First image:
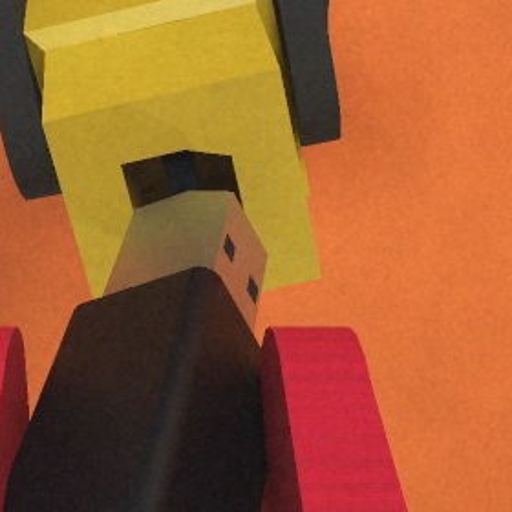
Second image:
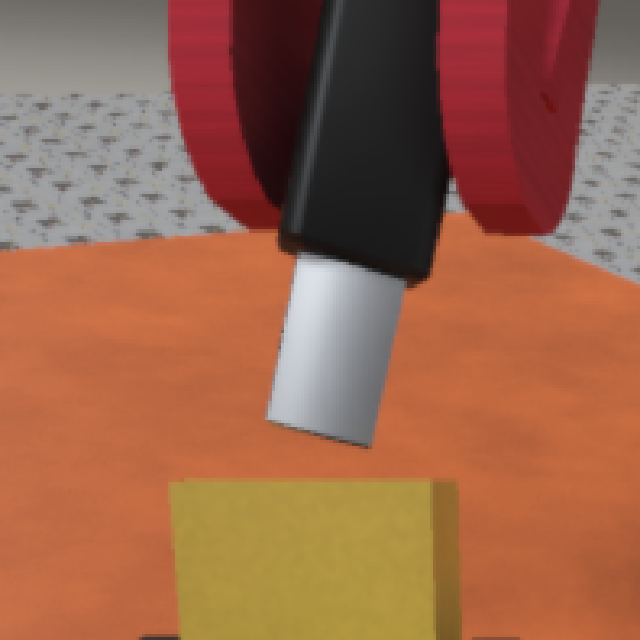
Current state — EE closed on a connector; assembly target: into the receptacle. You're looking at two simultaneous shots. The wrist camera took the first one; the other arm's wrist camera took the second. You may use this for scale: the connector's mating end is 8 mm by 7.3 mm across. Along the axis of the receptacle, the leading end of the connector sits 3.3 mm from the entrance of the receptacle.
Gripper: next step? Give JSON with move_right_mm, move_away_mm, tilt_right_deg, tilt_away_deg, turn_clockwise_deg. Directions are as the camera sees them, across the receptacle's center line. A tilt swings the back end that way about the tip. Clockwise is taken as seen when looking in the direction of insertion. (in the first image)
{"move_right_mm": -0.9, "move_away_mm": -1.1, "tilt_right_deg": 14, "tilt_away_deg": -1, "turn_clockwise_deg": 15}
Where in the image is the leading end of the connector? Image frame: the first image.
[205, 236]
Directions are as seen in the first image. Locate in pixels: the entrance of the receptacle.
[186, 203]
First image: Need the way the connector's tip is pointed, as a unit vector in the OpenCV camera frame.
[0.19, -0.44, 0.88]
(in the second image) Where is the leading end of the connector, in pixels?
[316, 434]
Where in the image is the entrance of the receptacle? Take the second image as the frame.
[326, 480]
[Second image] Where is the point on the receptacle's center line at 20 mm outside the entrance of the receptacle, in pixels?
[312, 185]
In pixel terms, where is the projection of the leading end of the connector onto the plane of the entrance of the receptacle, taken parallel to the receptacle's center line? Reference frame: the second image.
[318, 480]
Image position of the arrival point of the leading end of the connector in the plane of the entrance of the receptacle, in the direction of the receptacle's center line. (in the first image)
[200, 213]
